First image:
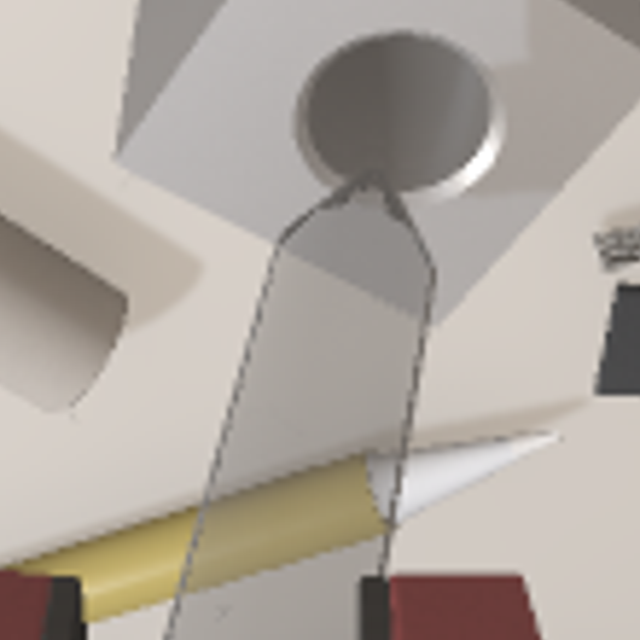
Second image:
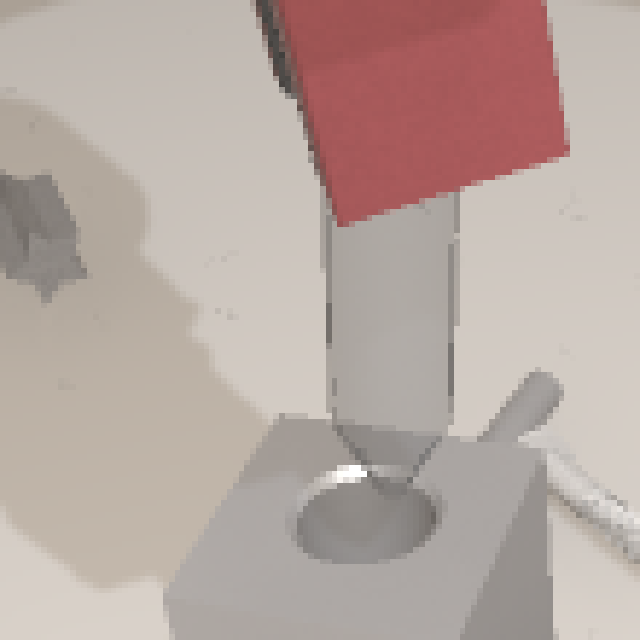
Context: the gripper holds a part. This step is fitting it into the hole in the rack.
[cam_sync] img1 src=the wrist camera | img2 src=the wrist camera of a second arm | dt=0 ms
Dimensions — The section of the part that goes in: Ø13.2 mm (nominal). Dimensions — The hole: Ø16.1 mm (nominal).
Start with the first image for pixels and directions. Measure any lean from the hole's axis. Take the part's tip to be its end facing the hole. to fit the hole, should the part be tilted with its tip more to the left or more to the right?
left
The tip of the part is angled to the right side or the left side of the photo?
It is angled to the right side.
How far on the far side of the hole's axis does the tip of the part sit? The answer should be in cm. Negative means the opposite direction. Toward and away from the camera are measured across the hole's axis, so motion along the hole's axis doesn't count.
0.29
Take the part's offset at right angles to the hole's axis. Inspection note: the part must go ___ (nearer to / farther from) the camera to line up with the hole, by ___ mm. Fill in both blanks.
Nearer to, 2.9 mm
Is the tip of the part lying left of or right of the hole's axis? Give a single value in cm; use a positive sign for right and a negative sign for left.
-0.27
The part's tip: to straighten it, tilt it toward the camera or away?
Away, by 2°.
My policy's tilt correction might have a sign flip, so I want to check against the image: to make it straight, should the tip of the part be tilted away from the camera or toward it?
The tip should be tilted away from the camera.
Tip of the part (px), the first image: (373, 184)
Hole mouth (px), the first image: (399, 122)
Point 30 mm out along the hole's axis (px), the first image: (421, 346)
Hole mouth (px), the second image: (364, 512)
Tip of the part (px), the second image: (392, 486)
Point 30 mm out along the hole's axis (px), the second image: (335, 289)
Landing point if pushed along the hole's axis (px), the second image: (396, 519)
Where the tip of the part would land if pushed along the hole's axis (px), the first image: (371, 153)
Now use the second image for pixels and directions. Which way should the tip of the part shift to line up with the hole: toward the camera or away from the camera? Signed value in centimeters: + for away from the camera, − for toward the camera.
0.19
